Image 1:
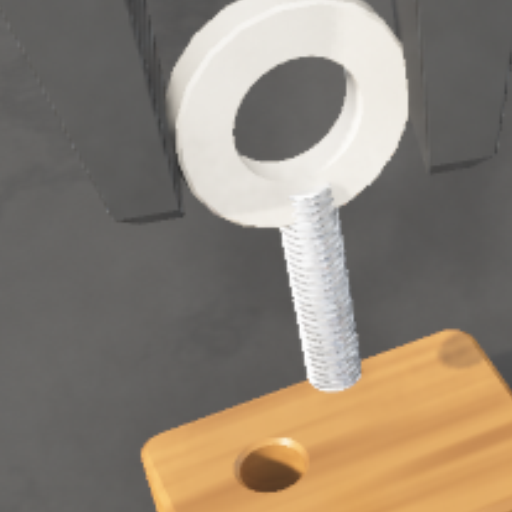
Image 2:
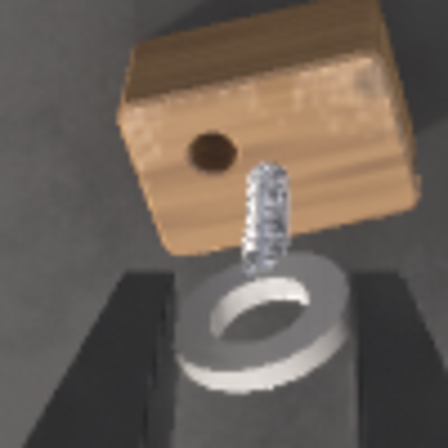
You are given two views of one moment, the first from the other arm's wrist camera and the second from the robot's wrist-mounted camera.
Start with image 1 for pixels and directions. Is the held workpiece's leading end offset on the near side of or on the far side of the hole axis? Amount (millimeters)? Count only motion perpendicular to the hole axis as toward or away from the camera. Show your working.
Image 1: leading end at [335, 374], hole at [271, 464]
Image 2: leading end at [268, 178], hole at [213, 154]
Let g be the gap along the axis, d the offset away from image 1's camera, and s the offset to the right in image 1
s ≈ 7.2 mm
In image 1 it looks 6.6 mm out along the axis: 0.7 g + 0.72 d - 0.02 s = 6.6
In image 2 it looks 2.2 mm out along the axis: 0.53 g - 0.84 d - 0.11 s = 2.2
Solving: g = 8.1 mm, d = 1.5 mm
Answer: 1.5 mm to the far side

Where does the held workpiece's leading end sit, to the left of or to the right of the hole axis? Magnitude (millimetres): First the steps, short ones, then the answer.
Leading end at [335, 374], hole at [271, 464]
Gap along the axis ≈ 8.2 mm
Pushed straight in, it lands at [346, 438]
Its miss has a component of 78.3 px right
Scale that way ≈ 10.89 px/mm
Offset = 78.3 / 10.89 = 7.2 mm
Answer: 7.2 mm right
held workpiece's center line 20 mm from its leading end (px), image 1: [304, 193]
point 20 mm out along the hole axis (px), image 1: [235, 299]
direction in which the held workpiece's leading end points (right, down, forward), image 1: [0.08, 0.68, 0.73]
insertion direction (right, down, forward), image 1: [0.08, 0.68, 0.73]
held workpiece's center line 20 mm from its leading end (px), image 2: [264, 276]
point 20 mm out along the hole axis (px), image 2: [203, 245]
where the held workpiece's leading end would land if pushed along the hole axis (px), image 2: [270, 143]

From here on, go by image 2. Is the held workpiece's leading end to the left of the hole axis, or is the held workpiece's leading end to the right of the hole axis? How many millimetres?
7.0 mm right
